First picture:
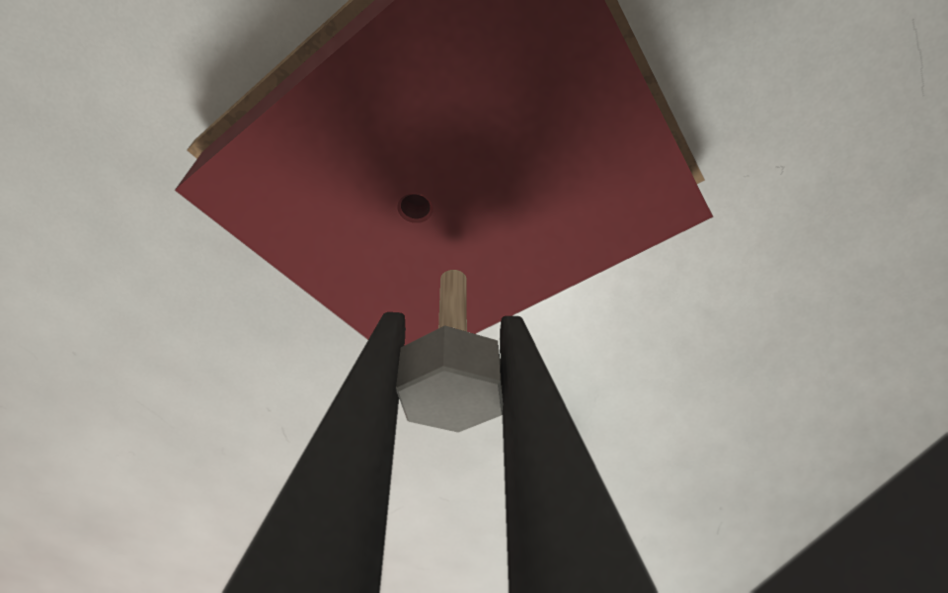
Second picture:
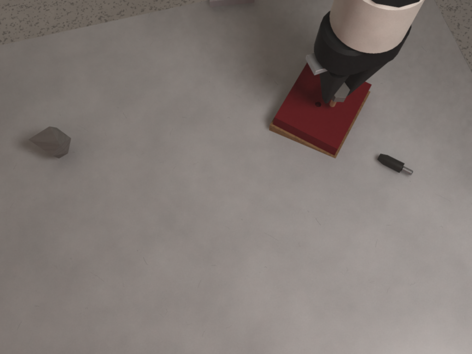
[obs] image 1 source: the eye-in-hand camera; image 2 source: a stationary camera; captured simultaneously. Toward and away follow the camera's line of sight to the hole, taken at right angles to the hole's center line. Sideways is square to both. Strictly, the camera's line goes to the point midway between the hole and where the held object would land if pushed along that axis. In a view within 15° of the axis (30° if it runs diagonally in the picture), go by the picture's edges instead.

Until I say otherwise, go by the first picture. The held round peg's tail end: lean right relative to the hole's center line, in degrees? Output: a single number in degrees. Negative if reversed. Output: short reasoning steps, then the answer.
Tip at (453, 279)
30 mm back along its center line: (451, 400)
If it were straight, that would be at (449, 397)
The difference has a component of 2.4 px right
At about 5.85 px/mm, that's 2.4 / 5.85 = 0.4 mm
Its tail end leans asin(0.4 / 30) = 1° that way, so its tip points left
=> 1
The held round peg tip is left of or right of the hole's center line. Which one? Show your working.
Tip at (453, 279), hole at (415, 208)
Gap along the axis ≈ 10.3 mm
Pushed straight in, it lands at (454, 248)
Its miss has a component of 42.2 px right
Scale that way ≈ 4.61 px/mm
Offset = 42.2 / 4.61 = 9.2 mm
=> right
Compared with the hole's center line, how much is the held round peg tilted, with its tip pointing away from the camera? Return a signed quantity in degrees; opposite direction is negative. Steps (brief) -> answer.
If it were straight, the held round peg would be seen about 42° from end-on
It's seen about 44° from end-on
Its tail end leans 44 - 42 = 2° away from the camera, so its tip points towards the camera
=> -2
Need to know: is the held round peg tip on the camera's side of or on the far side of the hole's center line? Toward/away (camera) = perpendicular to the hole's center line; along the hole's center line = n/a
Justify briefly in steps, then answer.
The first picture: tip at (453, 279), hole at (415, 208)
The second picture: tip at (332, 104), hole at (318, 104)
Let g be the gap along the axis, d the offset away from the first picture's camera, and s the offset to the right in the first picture
s ≈ 9.1 mm
In the first picture it looks 13.4 mm out along the axis: 0.57 g + 0.82 d - 0.06 s = 13.4
In the second picture it looks 4.2 mm out along the axis: 0.53 g - 0.64 d + 0.55 s = 4.2
Solving: g = 10.3 mm, d = 9.8 mm
=> far side
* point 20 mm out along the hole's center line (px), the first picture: (407, 270)
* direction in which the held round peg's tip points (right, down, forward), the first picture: [-0.02, -0.71, 0.70]
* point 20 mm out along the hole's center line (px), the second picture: (322, 93)
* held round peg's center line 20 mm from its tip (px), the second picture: (337, 94)
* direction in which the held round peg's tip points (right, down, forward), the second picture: [-0.07, 0.35, 0.93]
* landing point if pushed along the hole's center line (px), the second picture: (330, 109)
